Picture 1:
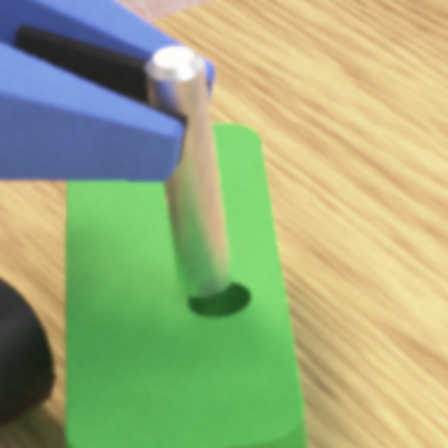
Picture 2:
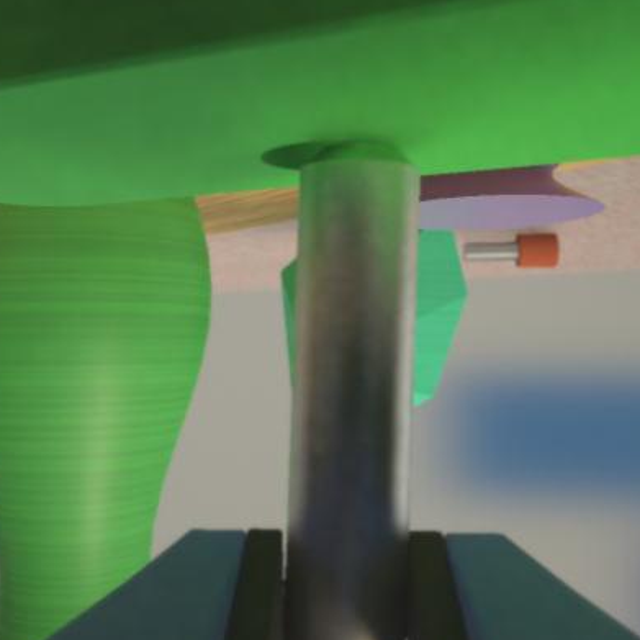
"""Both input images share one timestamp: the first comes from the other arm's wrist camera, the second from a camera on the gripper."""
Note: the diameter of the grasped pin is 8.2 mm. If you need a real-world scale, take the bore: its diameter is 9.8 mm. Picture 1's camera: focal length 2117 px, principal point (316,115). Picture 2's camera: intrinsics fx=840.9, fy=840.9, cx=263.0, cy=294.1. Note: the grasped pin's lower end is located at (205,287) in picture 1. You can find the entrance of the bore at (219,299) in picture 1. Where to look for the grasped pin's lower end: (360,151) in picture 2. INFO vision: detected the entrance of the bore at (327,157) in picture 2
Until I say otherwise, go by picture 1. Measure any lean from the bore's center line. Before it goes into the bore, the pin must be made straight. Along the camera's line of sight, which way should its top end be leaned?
Away from the camera
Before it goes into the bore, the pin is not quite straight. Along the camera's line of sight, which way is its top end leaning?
Toward the camera
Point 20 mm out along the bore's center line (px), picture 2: (330,435)
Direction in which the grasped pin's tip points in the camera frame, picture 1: [0.08, 0.84, 0.53]
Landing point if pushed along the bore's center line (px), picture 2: (360,147)
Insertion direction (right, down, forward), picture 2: [-0.01, -1.00, 0.06]
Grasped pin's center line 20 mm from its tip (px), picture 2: (350,443)
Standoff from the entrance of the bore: 0.3 mm
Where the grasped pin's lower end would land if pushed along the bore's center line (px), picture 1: (206,289)
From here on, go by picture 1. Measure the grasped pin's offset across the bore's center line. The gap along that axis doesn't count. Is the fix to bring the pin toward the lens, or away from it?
Toward the lens, 3.1 mm.
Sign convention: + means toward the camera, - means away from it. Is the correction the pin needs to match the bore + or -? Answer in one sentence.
The correction is +.
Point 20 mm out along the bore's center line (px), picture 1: (205,185)
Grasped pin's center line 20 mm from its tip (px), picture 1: (190,178)
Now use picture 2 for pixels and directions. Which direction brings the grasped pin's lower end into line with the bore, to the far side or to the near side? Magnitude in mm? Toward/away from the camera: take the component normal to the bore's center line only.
2.7 mm to the far side
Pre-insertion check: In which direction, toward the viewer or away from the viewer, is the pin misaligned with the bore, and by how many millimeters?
Toward the viewer, 2.7 mm
